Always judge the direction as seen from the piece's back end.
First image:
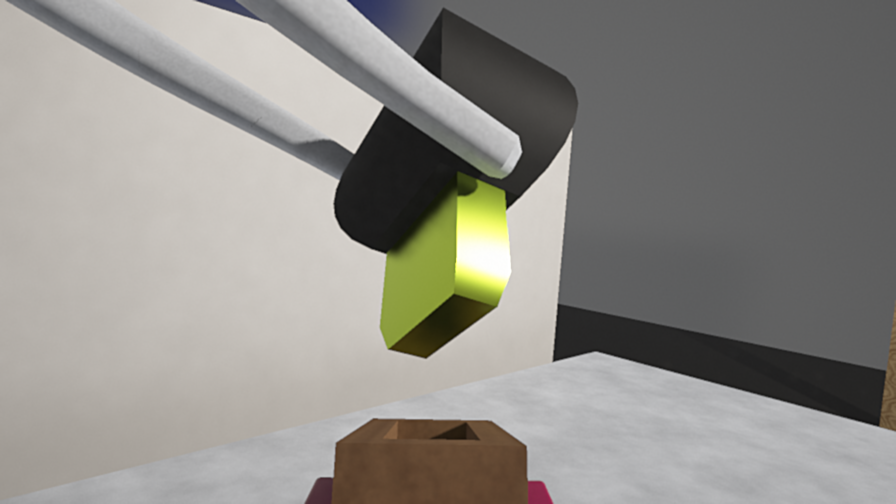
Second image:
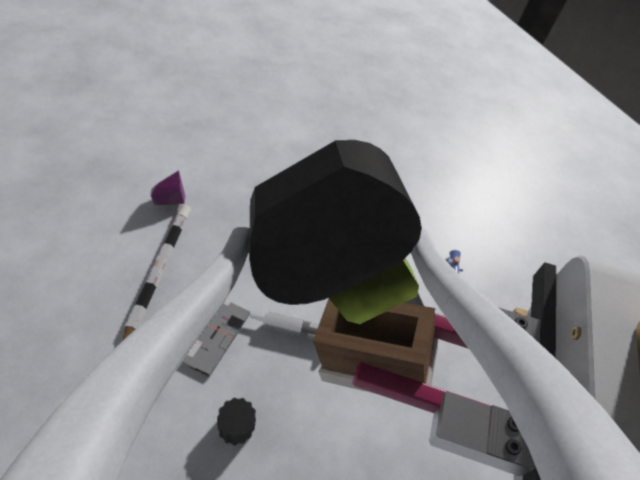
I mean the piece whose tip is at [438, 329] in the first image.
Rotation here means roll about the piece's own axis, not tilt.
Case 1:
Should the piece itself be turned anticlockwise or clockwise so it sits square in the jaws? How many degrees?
9° clockwise
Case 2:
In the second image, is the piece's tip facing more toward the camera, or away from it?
away
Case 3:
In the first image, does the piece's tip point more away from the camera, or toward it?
toward
